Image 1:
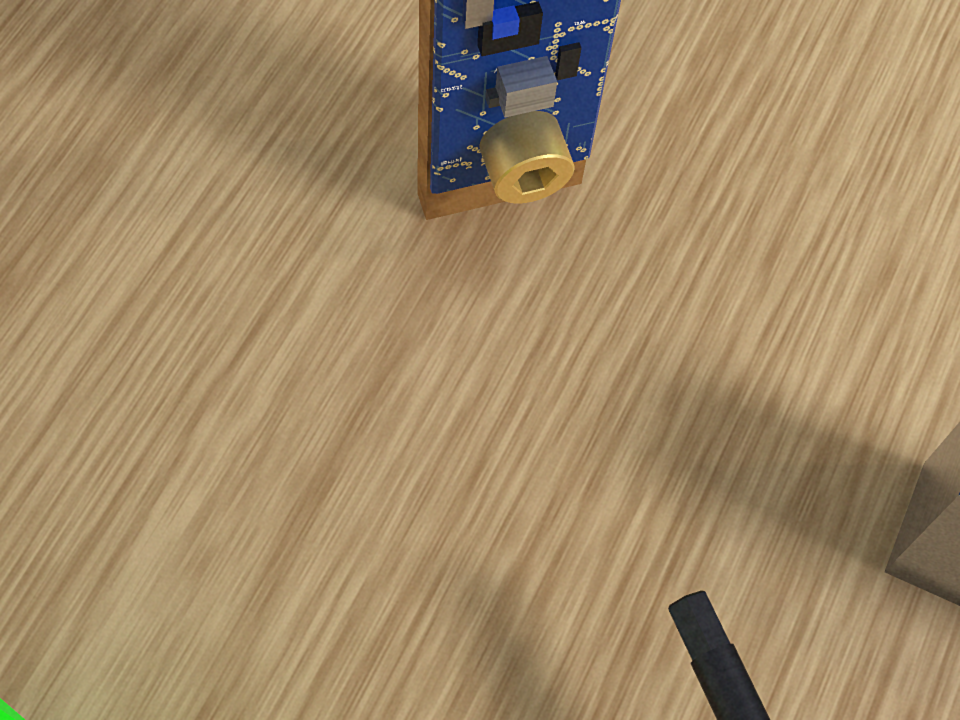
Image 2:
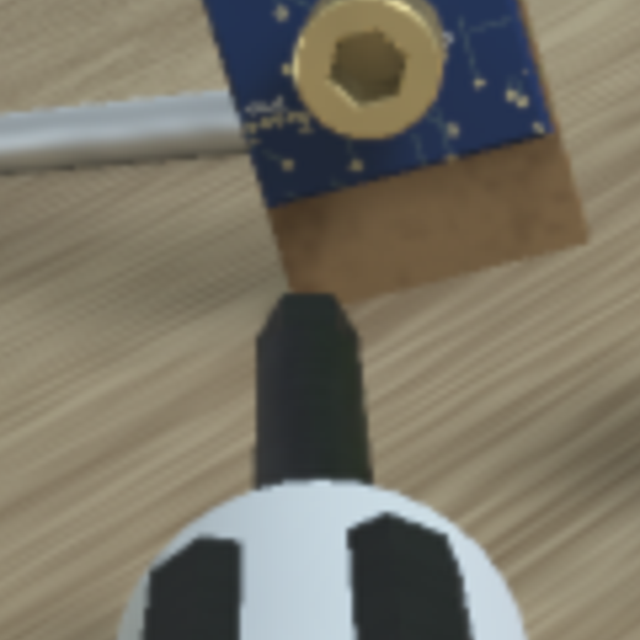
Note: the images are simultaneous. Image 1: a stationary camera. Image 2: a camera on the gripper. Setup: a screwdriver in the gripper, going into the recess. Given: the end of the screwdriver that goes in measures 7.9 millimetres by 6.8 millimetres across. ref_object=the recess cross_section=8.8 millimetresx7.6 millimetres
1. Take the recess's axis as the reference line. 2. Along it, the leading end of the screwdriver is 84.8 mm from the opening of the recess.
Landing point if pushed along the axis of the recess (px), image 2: (372, 81)
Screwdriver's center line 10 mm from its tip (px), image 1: (712, 653)
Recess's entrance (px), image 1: (535, 180)
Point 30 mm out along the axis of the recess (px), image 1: (584, 316)
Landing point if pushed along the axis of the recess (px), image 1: (535, 185)
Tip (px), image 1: (686, 599)
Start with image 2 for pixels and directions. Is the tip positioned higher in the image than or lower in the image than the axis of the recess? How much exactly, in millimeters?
1.4 mm lower
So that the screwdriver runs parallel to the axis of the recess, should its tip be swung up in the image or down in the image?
Up
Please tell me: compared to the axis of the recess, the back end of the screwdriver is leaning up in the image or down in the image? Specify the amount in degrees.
2° up
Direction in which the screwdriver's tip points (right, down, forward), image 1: [-0.38, -0.84, 0.39]
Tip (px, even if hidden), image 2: (307, 333)
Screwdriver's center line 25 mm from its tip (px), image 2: (311, 438)
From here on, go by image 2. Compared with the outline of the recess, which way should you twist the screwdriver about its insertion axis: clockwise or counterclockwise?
Twist it counterclockwise.
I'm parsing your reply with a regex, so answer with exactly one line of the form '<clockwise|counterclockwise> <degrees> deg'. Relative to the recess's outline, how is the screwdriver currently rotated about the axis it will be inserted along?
clockwise 16 deg
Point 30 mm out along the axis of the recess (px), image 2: (348, 138)
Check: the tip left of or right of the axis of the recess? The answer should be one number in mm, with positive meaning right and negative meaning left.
+0.5
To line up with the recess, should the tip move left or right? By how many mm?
0.5 mm left
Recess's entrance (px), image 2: (367, 68)
